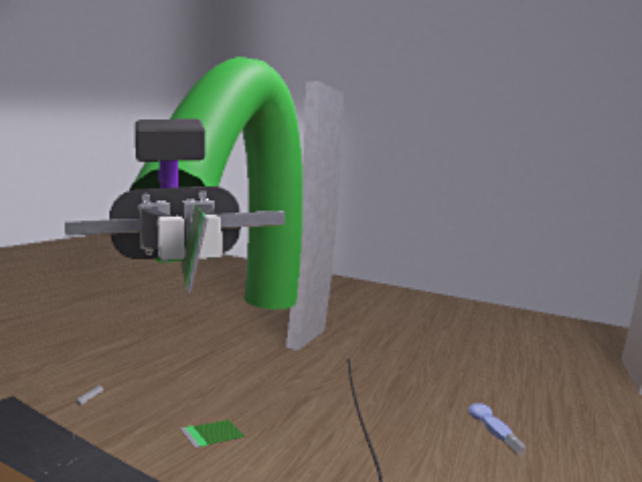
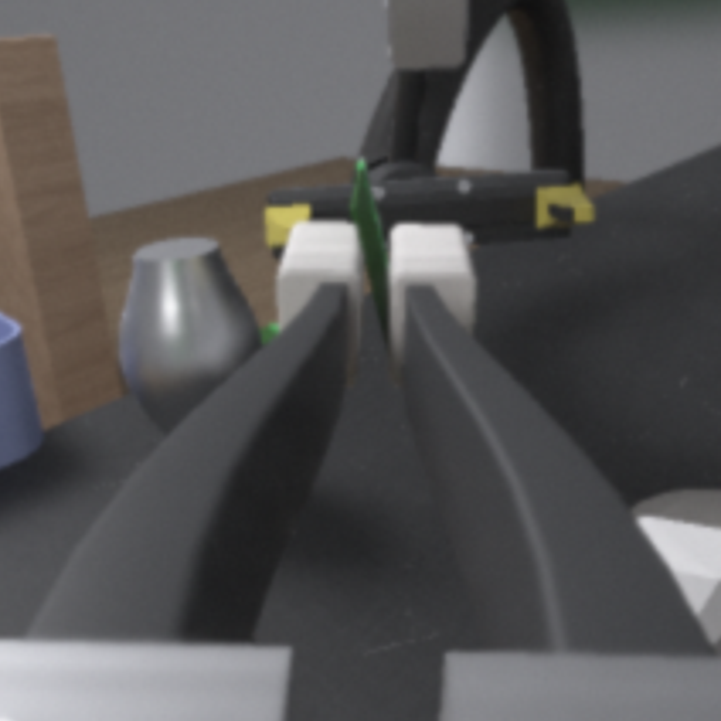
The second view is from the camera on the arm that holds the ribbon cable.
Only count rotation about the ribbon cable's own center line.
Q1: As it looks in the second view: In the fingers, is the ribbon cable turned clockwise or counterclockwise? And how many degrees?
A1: counterclockwise, 15°
